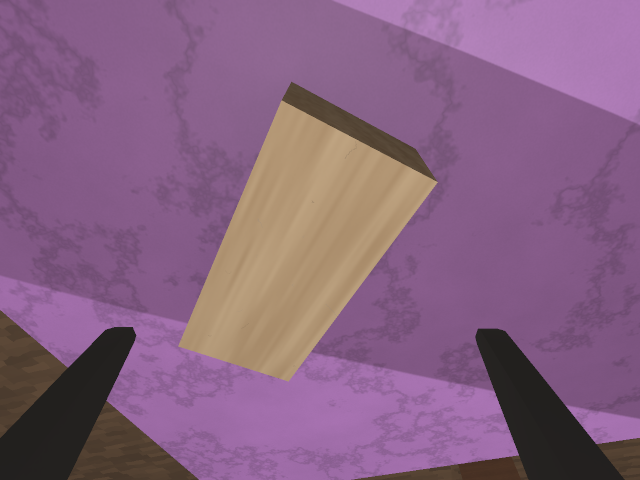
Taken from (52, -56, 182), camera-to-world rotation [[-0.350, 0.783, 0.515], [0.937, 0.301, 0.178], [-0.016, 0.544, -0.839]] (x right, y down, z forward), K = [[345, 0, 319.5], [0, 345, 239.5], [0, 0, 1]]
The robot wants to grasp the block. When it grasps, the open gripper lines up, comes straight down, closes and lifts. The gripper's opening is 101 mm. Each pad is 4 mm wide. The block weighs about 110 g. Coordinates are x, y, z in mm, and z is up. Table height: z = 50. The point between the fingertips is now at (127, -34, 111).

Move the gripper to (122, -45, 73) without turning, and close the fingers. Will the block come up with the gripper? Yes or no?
Yes

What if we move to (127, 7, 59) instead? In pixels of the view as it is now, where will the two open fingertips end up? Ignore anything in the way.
(282, 265) and (512, 265)

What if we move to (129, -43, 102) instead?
(116, 304) and (435, 305)

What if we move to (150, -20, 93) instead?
(189, 343) and (454, 344)

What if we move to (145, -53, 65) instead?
(134, 264) and (372, 264)
